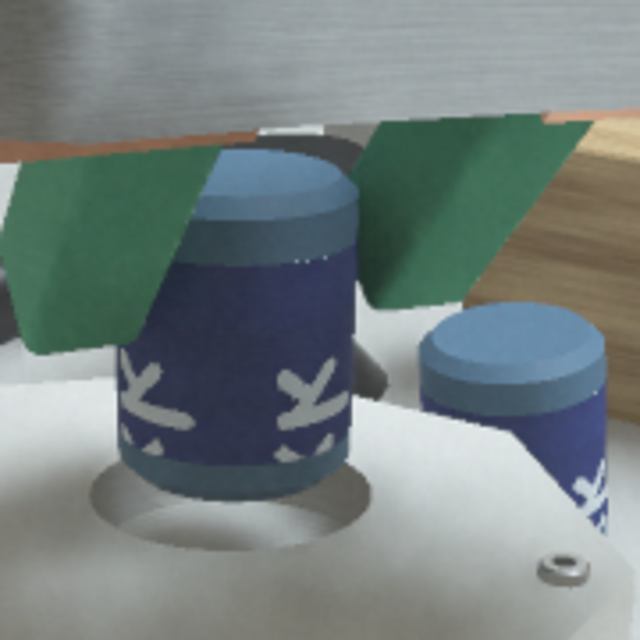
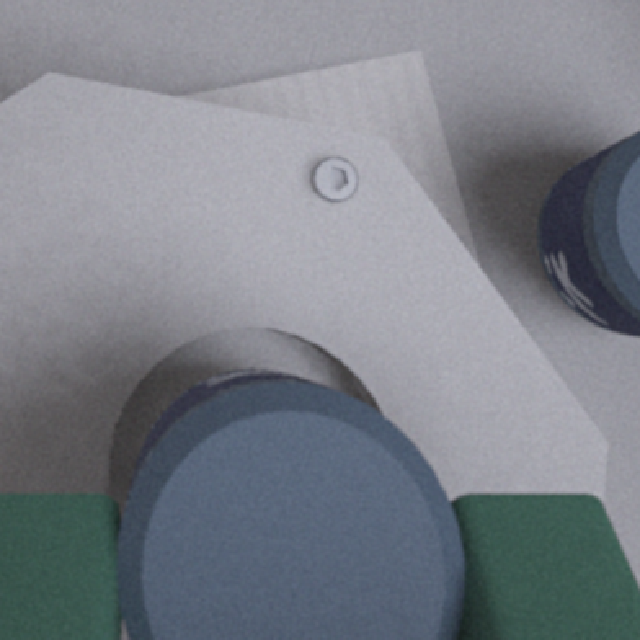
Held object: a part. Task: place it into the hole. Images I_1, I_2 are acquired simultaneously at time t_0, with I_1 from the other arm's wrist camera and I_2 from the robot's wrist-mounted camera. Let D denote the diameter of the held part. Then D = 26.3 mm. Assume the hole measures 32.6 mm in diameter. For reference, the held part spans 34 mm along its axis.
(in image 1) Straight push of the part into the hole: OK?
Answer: Yes. It's lined up and straight, so push it straight in.
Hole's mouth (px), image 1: (230, 490)
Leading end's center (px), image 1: (234, 462)
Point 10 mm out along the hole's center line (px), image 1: (231, 409)
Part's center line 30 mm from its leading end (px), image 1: (237, 205)
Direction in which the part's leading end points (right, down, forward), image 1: [-0.07, 0.90, 0.43]
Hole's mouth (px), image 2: (253, 480)
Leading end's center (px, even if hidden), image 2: (255, 497)
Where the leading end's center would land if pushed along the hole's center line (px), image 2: (252, 492)
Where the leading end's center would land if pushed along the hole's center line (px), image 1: (234, 494)

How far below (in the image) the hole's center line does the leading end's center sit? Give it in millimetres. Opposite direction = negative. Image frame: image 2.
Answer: 1.2

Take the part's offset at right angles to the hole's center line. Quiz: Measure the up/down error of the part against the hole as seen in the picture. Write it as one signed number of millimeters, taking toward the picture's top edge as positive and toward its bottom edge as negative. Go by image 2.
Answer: -1.2 mm
